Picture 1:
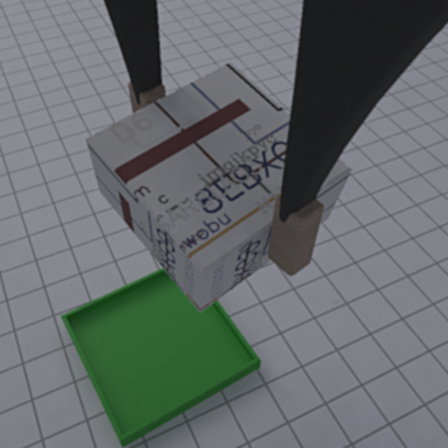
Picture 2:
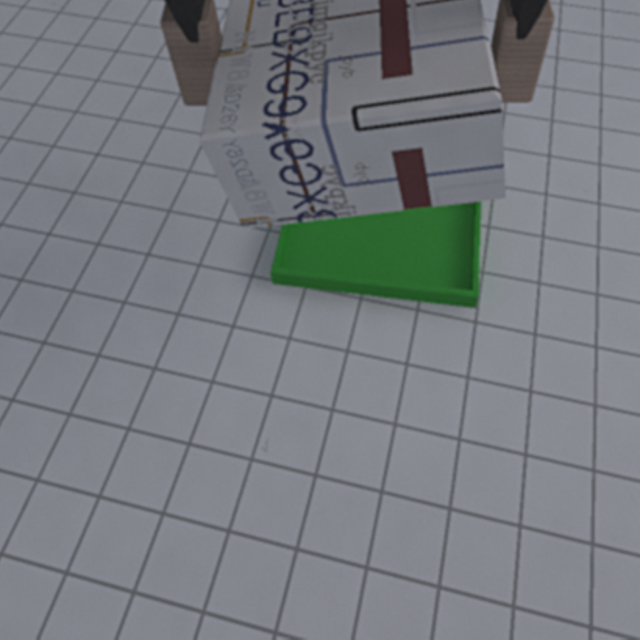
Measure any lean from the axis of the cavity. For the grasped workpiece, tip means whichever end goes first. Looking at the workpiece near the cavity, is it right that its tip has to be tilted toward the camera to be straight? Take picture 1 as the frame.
Yes
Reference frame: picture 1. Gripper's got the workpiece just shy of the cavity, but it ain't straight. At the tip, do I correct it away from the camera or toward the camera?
Toward
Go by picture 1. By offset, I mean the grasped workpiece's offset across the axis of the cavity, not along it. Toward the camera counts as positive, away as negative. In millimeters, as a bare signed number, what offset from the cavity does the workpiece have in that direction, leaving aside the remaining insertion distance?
-9
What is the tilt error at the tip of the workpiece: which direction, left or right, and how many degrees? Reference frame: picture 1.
Left, 2°
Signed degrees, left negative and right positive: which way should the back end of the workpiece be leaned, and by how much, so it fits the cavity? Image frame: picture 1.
-2°
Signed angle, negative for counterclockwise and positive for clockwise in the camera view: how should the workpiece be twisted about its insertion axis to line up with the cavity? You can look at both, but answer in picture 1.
8°
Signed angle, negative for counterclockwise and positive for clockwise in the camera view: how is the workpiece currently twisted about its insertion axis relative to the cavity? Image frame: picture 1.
-8°
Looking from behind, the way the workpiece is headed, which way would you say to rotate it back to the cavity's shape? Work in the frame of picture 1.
Clockwise.
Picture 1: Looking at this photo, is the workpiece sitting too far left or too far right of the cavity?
It's sitting too far right.
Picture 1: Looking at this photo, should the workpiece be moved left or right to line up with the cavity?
It should be moved left.
